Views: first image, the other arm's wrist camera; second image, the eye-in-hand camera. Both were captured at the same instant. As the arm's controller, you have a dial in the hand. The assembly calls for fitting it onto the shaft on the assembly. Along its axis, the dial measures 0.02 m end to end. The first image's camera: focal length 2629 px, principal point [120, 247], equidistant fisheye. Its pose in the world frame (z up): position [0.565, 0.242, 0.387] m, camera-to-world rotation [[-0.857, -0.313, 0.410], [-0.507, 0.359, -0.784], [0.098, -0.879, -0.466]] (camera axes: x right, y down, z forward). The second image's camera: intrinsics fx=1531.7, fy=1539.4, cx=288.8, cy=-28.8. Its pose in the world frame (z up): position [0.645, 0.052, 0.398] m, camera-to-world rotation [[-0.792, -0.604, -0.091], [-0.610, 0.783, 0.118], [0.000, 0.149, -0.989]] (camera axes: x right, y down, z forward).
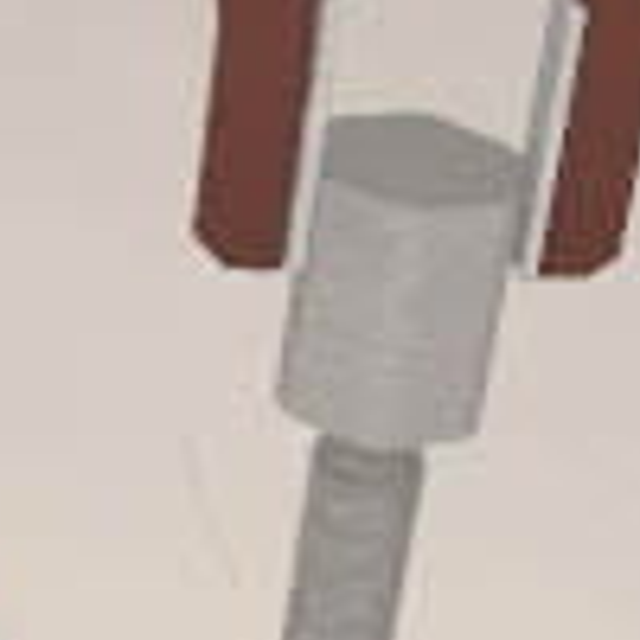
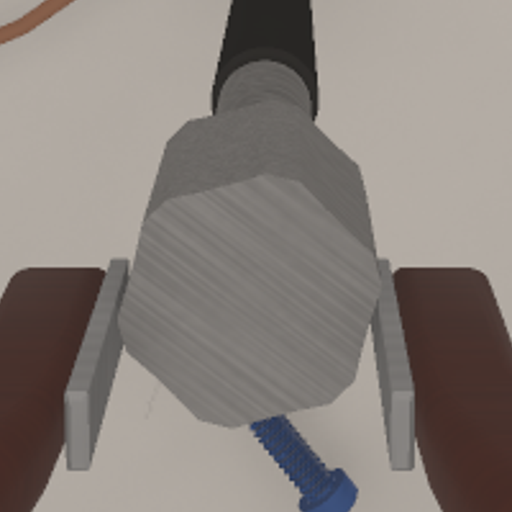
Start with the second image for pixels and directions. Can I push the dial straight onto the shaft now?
Yes. It's lined up and straight, so slide it straight on.
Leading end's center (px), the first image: [377, 396]
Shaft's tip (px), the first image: [372, 438]
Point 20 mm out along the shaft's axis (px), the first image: [411, 206]
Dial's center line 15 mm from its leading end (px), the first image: [407, 221]
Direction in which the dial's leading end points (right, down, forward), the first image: [-0.10, 0.88, 0.47]
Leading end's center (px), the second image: [256, 206]
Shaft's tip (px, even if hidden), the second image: [258, 191]
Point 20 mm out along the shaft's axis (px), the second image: [252, 281]
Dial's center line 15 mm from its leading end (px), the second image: [251, 274]
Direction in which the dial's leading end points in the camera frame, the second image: [0.00, -0.15, 0.99]
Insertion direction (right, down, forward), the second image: [0.00, -0.15, 0.99]
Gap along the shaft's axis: 3.7 mm
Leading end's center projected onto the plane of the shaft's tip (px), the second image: [257, 191]
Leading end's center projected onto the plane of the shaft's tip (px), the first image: [370, 438]
